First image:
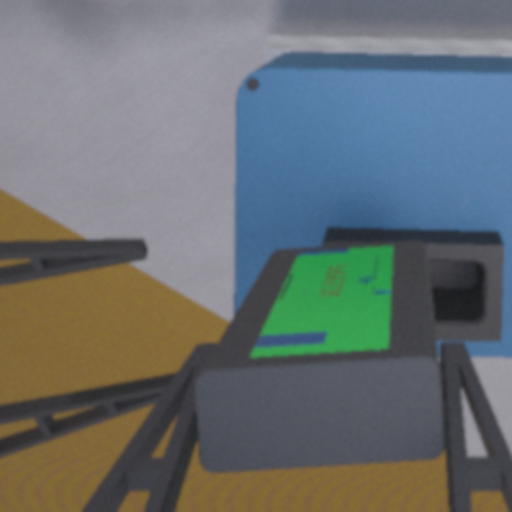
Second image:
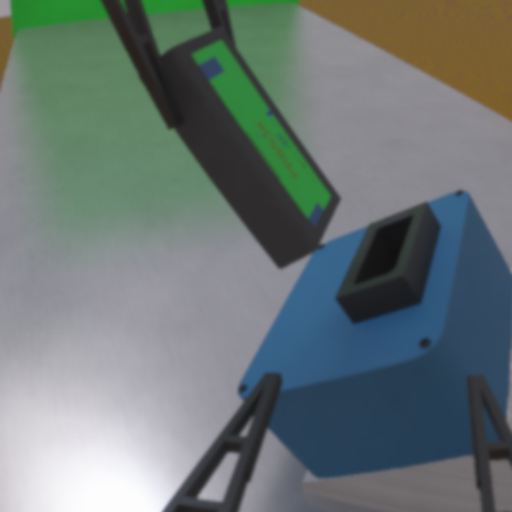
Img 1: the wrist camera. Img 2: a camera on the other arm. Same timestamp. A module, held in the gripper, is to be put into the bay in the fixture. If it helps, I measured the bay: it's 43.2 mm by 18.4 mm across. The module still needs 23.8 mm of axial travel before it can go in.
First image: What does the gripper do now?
Swing the module's rear end 4.4 degrees away from the camera, pivoting on its tip. Turn it 5.1 degrees clockwise, as seen from its rear end. Move the module 18.0 mm right and 12.0 mm away from the camera. Then guide it straight in.

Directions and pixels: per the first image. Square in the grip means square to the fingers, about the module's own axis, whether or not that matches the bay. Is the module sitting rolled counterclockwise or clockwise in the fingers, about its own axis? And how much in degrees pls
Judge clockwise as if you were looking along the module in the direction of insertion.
3.1 degrees counterclockwise
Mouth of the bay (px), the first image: [412, 291]
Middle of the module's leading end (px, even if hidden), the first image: [349, 277]
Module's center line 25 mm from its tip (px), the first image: [343, 307]
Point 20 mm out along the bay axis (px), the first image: [412, 319]
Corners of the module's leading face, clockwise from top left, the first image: [271, 250], [424, 240], [428, 303], [275, 313]
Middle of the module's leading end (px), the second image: [312, 232]
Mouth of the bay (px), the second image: [383, 246]
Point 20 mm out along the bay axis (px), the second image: [358, 205]
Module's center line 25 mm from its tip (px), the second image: [272, 177]
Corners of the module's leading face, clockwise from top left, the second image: [309, 216], [342, 197], [316, 251], [278, 271]
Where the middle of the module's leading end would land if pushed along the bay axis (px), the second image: [345, 281]
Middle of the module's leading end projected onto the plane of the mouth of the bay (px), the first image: [355, 247]

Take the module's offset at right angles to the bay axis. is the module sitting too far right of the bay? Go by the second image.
no

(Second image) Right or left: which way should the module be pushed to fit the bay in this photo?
It should be pushed to the right.
